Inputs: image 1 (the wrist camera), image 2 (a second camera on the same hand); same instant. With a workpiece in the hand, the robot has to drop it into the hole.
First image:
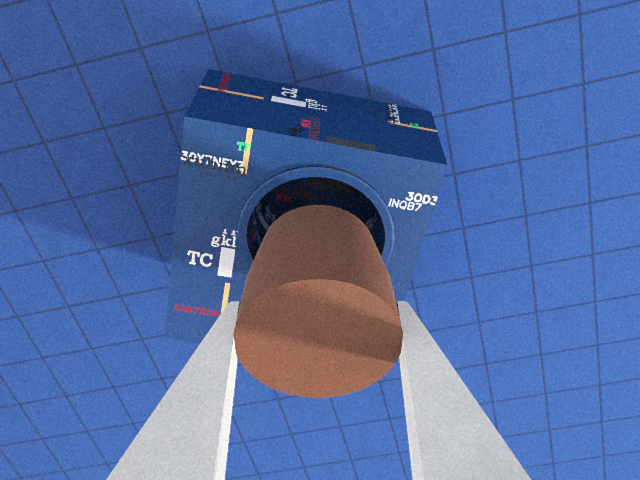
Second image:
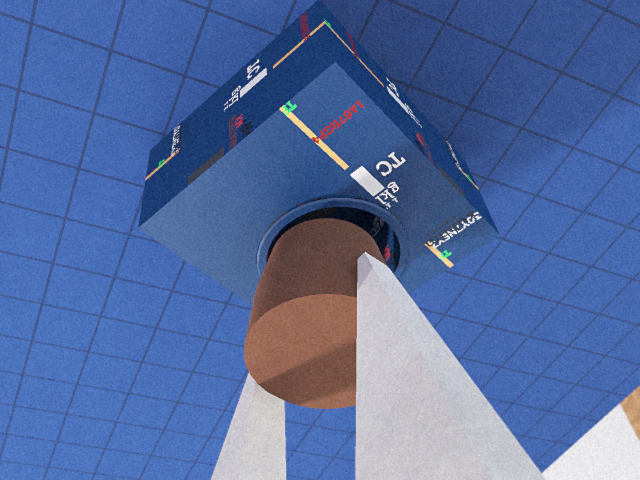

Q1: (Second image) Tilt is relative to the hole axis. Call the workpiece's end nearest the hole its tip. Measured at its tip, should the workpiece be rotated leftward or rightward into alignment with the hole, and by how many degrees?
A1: Leftward, 5°
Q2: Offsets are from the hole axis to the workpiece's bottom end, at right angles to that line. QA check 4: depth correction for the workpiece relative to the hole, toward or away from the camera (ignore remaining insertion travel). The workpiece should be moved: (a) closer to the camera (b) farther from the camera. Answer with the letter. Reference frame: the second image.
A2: b
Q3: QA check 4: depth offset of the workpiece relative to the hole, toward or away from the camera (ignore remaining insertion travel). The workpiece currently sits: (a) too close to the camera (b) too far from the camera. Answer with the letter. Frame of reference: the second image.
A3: a
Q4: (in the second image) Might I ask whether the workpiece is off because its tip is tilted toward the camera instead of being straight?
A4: No
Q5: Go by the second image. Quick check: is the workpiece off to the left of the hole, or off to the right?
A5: It's off to the left.
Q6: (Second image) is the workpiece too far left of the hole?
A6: yes
